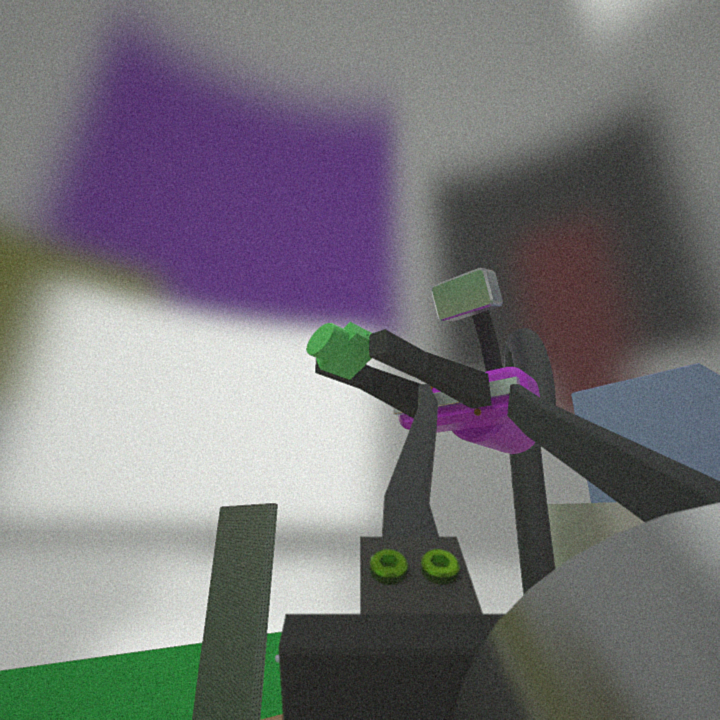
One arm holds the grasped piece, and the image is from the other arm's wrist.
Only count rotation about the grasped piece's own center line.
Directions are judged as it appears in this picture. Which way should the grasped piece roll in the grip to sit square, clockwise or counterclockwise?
clockwise
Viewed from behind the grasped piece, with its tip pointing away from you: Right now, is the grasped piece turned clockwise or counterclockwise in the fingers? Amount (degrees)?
29° clockwise
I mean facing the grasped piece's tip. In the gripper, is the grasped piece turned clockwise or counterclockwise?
counterclockwise
